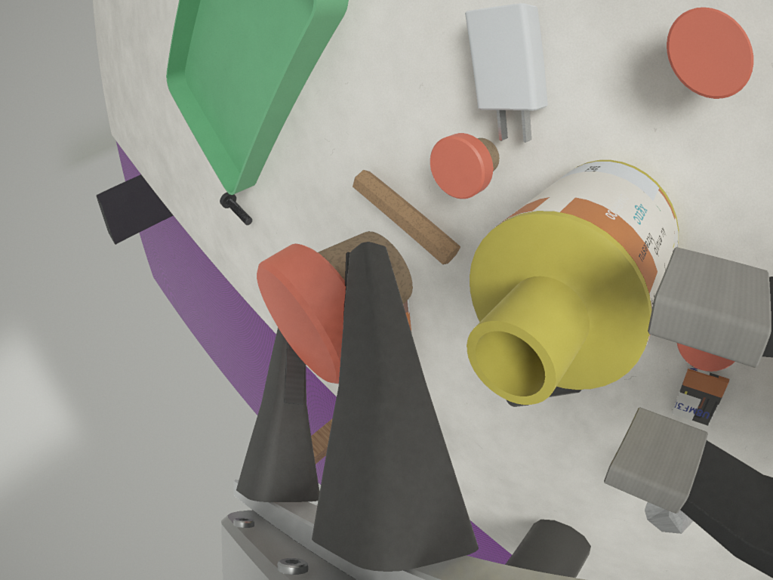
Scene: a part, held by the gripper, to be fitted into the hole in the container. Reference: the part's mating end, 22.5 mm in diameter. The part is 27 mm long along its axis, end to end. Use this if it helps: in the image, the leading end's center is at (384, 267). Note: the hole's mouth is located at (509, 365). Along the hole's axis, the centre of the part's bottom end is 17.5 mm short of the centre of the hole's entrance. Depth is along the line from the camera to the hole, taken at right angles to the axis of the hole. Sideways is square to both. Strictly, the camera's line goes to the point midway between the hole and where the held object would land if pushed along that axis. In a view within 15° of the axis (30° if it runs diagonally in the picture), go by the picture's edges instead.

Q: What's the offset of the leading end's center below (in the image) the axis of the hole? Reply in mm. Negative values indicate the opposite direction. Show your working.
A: Leading end at (384, 267), hole at (509, 365)
Gap along the axis ≈ 17.5 mm
Pushed straight in, it lands at (428, 239)
Its miss has a component of 149.5 px toward the top of the picture
Scale that way ≈ 3.66 px/mm
Offset = 149.5 / 3.66 = 40.8 mm
Answer: -40.8
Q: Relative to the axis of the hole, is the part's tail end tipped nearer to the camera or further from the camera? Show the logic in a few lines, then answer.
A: If it were straight, the part would be seen about 53° from end-on
It's seen about 62° from end-on
Its tail end leans 62 - 53 = 9° further from the camera, so its leading end points nearer to the camera
Answer: Further
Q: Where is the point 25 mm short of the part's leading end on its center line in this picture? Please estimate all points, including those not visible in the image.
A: (300, 323)
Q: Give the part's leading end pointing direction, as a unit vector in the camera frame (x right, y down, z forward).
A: [0.73, -0.51, 0.45]
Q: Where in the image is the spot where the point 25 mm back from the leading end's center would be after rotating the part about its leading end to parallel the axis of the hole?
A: (304, 319)
